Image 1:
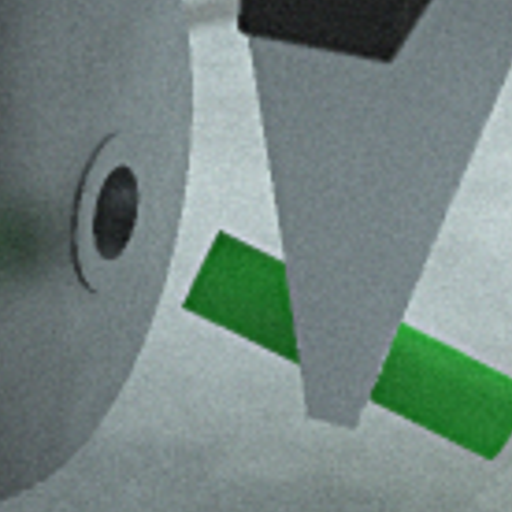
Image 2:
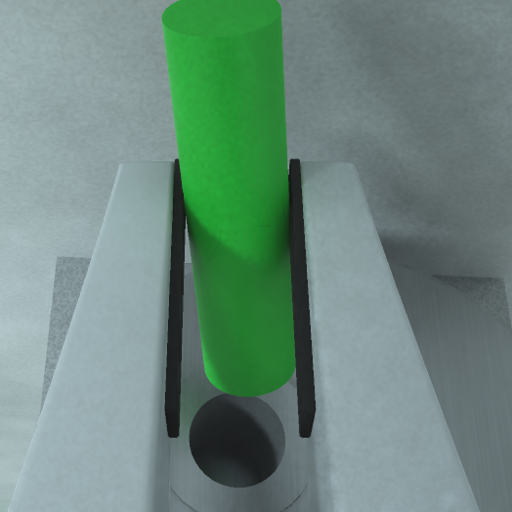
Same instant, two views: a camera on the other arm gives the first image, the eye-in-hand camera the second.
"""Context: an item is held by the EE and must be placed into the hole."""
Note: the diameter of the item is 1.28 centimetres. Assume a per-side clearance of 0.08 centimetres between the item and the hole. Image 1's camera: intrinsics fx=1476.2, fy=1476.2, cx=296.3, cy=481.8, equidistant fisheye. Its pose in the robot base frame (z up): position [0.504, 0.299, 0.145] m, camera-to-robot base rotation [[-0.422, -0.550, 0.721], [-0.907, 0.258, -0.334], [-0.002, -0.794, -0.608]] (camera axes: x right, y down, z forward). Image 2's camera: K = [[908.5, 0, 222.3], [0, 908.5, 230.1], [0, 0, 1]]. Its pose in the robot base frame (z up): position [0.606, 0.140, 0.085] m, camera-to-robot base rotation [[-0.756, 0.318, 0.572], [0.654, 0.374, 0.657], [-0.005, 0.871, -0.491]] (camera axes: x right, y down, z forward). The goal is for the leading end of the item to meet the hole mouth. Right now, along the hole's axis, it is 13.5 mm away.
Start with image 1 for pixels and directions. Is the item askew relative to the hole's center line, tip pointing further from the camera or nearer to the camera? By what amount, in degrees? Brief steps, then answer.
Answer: If it were straight, the item would be seen about 68° from end-on
It's seen about 90° from end-on
Its tail end leans 90 - 68 = 22° further from the camera, so its tip points nearer to the camera
Answer: 22° nearer
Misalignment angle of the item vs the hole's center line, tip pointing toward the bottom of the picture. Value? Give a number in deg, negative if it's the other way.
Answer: -16
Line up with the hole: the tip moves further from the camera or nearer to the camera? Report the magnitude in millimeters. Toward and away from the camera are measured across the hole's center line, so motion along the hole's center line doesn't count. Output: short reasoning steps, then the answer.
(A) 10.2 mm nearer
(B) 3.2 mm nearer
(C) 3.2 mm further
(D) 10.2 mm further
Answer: Image 1: tip at (200, 268), hole at (116, 213)
Image 2: tip at (249, 363), hole at (237, 438)
Let g be the gap along the axis, d the offset away from image 1's camera, and s the offset downward in image 1
s ≈ 5.9 mm
In image 1 it looks 13.6 mm out along the axis: 0.9 g + 0.44 d - 0.01 s = 13.6
In image 2 it looks -2.1 mm across the axis (right is positive): -0.98 d + 0.18 s = -2.1
Solving: g = 13.6 mm, d = 3.2 mm
Answer: B
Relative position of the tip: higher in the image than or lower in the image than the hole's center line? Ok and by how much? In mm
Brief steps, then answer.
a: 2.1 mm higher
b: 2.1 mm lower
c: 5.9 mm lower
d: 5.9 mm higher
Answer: Tip at (200, 268), hole at (116, 213)
Gap along the axis ≈ 13.5 mm
Pushed straight in, it lands at (118, 253)
Its miss has a component of 39.4 px toward the bottom of the picture
Scale that way ≈ 6.68 px/mm
Offset = 39.4 / 6.68 = 5.9 mm
Answer: c
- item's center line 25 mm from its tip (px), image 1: (351, 343)
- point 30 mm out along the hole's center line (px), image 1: (305, 246)
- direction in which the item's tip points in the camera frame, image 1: [-0.89, -0.44, -0.12]
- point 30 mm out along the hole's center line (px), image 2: (265, 366)
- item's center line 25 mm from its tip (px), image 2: (237, 216)
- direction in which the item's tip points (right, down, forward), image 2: [0.08, 0.81, 0.58]
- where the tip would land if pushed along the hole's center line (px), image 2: (239, 395)
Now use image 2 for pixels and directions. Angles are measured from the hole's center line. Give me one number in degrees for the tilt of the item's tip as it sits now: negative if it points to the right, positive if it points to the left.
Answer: -17°
